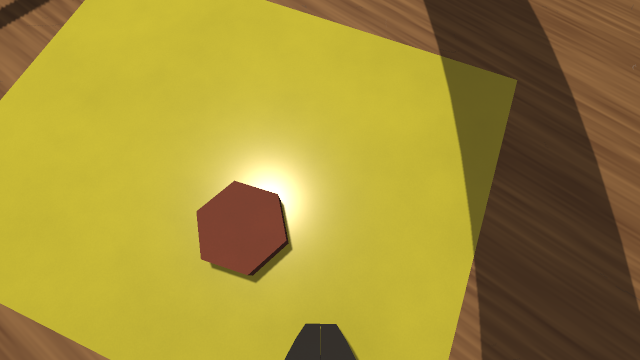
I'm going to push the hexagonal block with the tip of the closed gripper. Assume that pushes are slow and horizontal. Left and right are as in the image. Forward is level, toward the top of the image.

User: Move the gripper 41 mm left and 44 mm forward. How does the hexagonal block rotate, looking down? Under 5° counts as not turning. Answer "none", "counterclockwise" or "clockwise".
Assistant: clockwise

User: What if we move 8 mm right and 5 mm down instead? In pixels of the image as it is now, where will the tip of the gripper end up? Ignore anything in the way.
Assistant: (336, 333)
